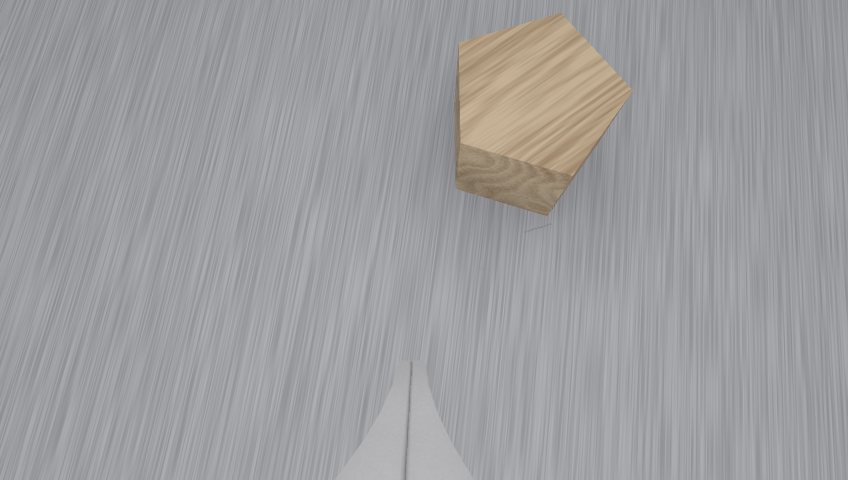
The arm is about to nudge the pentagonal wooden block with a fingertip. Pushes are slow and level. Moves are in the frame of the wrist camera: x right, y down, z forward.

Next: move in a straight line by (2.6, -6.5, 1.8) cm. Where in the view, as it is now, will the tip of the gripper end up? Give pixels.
(498, 140)

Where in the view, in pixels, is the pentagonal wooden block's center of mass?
(526, 120)

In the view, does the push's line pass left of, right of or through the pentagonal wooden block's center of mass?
Left of it

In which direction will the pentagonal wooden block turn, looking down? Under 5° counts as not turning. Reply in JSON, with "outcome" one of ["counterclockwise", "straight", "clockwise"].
{"outcome": "clockwise"}

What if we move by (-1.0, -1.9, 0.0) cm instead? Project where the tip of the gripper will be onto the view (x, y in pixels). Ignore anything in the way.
(377, 297)

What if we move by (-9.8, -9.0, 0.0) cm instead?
(56, 38)

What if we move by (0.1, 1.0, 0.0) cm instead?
(414, 402)

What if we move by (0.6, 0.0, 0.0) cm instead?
(434, 366)

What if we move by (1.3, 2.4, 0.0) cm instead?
(458, 452)

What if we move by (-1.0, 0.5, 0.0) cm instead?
(375, 382)
